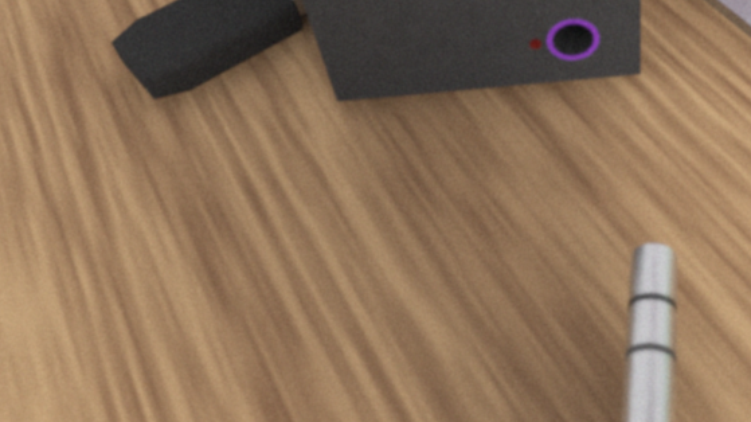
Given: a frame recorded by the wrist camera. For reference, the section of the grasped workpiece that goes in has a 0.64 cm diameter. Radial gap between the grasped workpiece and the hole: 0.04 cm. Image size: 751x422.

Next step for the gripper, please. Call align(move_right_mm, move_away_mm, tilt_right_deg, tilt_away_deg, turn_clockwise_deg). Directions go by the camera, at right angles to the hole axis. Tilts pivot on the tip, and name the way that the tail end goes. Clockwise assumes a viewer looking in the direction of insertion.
align(-7.9, -1.2, 9, 2, 0)

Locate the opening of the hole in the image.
(573, 39)

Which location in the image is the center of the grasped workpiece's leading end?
(654, 252)

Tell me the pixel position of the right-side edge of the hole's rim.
(593, 36)

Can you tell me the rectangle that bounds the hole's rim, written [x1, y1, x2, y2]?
[552, 23, 593, 55]

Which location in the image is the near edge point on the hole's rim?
(570, 23)

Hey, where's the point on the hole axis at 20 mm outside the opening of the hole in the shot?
(582, 124)

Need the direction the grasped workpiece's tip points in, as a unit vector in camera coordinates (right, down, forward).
[0.09, -0.74, 0.66]

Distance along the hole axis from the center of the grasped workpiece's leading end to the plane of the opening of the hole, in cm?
4.49 cm

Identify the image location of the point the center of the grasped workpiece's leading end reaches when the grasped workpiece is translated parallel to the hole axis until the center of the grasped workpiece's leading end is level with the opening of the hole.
(620, 38)

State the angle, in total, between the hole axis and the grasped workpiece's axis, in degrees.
9
